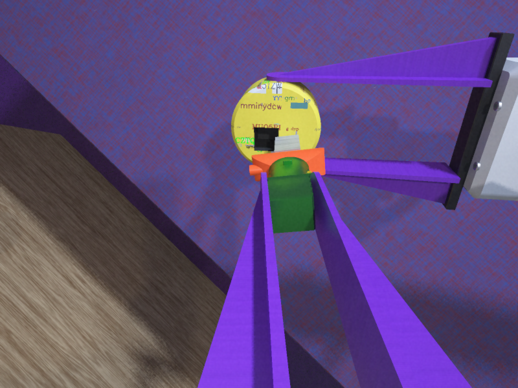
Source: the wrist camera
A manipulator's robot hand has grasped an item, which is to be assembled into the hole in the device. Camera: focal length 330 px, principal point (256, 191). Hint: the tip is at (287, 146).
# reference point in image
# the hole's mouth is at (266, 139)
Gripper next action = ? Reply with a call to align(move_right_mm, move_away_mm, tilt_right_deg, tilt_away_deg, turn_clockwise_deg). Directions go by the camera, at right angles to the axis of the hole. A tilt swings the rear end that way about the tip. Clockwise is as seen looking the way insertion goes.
align(-13.2, -1.9, -2, 2, 8)
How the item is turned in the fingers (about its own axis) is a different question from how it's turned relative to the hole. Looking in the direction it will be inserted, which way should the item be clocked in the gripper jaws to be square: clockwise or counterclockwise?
Clockwise
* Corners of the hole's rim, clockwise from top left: (253, 127), (278, 128), (278, 151), (254, 150)
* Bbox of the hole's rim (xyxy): [253, 127, 278, 151]
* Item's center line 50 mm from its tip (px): (289, 183)
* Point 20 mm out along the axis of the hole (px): (263, 152)
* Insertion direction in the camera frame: [0.11, -0.48, 0.87]
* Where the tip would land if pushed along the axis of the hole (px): (287, 146)
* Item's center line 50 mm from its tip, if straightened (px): (284, 185)
